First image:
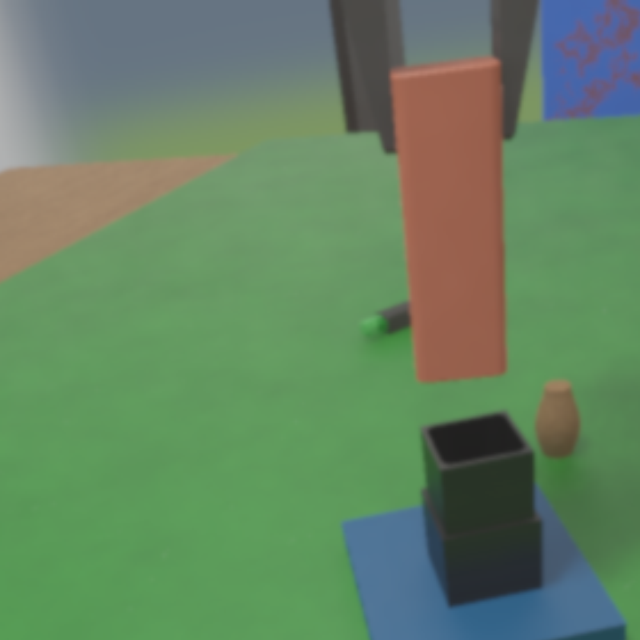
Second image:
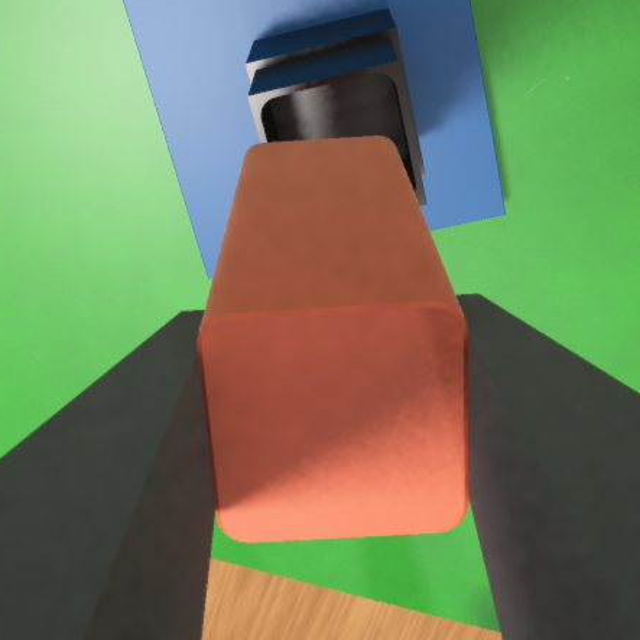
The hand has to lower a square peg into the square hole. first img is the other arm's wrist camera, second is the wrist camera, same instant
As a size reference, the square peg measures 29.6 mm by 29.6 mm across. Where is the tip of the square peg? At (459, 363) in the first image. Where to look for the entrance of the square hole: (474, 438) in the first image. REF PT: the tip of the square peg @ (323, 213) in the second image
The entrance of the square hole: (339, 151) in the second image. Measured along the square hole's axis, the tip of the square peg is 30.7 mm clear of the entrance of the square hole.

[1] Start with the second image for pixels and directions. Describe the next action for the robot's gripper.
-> Tilt the square peg's rear end 3° away from the camera, pivoting on its tip. Twist it 10° counterclockwise, as seen from its rear end. Shift the square peg 3.7 mm right and 3.5 mm towards the camera. Then guide it straight in.
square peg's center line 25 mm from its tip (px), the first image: (455, 289)
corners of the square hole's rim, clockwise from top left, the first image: (424, 427), (503, 412), (528, 449), (443, 466)
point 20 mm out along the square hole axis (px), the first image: (471, 387)
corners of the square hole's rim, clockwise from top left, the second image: (256, 101), (392, 69), (419, 199), (289, 228)
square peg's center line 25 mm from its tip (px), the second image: (326, 253)
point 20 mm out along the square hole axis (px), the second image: (341, 178)
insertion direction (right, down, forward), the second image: [0.02, -0.42, 0.91]
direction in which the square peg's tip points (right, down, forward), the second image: [0.00, -0.36, 0.93]
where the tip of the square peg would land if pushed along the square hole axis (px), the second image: (323, 167)
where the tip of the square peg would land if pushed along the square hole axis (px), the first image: (464, 444)
